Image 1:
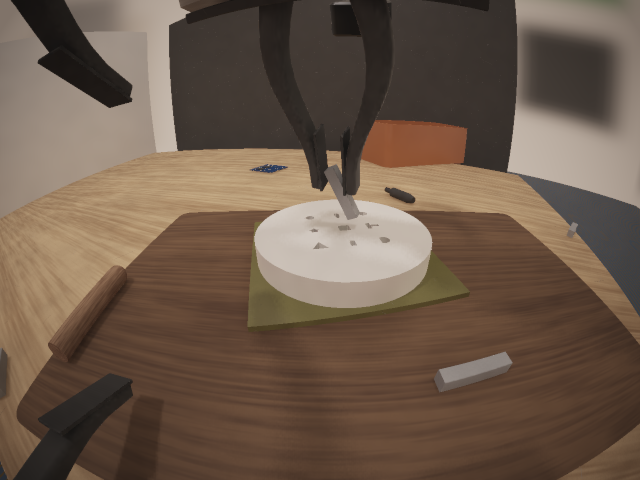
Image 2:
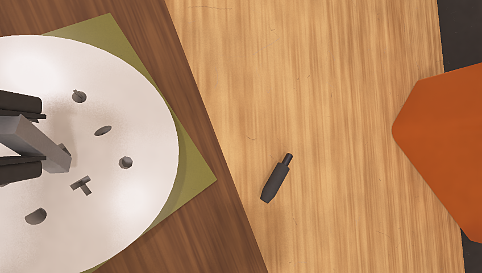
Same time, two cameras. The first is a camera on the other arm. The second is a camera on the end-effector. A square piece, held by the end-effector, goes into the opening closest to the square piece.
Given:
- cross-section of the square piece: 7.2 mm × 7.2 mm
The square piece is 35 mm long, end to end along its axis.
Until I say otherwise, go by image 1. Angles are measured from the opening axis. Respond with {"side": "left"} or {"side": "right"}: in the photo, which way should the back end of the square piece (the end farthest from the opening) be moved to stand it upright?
{"side": "right"}
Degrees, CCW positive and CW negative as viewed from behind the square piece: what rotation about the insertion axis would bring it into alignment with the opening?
33°
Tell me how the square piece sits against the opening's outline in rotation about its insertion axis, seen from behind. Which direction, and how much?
Clockwise, 33 degrees
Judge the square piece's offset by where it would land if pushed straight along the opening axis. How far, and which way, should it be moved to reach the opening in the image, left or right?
6.0 mm left
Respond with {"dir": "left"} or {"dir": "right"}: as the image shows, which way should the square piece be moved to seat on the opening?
{"dir": "left"}
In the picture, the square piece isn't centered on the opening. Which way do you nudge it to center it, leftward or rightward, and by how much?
Leftward, 6.0 mm
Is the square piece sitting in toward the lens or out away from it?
out
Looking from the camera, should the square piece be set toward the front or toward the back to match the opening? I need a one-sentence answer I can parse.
It should be set toward the front.
